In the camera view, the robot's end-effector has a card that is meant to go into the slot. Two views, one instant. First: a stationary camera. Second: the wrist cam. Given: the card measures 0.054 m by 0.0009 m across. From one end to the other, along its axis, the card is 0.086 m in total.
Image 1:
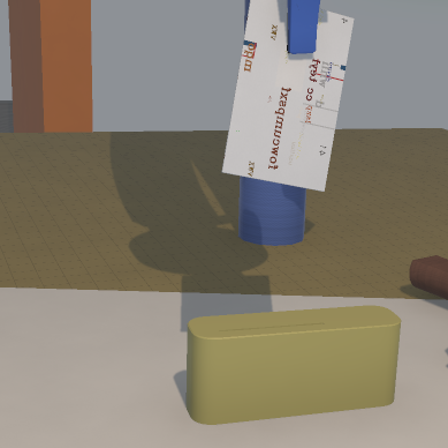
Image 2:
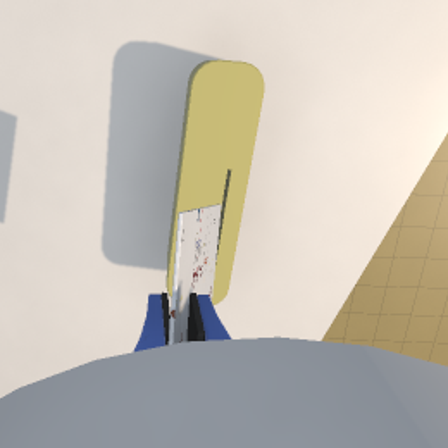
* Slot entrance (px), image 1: [272, 327]
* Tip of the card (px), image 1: [274, 182]
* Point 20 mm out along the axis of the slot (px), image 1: [274, 289]
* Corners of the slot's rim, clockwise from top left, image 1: [219, 330], [322, 322], [323, 323], [220, 331]
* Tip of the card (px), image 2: [212, 282]
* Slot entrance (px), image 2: [219, 229]
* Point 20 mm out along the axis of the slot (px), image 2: [223, 241]
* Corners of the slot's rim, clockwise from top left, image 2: [227, 170], [231, 171], [213, 282], [209, 281]
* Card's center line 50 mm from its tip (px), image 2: [193, 312]
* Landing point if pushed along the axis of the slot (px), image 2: [202, 226]
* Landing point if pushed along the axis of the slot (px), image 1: [268, 321]

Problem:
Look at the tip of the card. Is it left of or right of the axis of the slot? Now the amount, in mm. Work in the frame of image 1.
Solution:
Left, 2.3 mm

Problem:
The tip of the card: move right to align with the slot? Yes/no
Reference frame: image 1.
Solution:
Yes

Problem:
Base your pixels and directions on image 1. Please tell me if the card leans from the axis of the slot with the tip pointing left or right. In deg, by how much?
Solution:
Left, 7 degrees

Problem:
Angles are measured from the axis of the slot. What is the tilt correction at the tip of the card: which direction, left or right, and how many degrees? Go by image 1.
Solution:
Right, 7°

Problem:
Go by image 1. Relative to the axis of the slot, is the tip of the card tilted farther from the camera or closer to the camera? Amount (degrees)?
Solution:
Closer, 14 degrees

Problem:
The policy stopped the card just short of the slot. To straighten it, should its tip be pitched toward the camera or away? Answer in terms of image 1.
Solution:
Its tip should be pitched away from the camera.

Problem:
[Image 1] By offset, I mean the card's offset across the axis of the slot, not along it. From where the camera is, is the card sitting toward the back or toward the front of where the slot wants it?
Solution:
back

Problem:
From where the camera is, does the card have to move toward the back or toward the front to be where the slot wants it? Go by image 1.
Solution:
front

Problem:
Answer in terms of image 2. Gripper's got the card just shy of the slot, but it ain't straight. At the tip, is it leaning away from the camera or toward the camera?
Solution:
Away

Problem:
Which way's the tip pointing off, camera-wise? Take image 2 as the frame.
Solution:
Away from the camera.
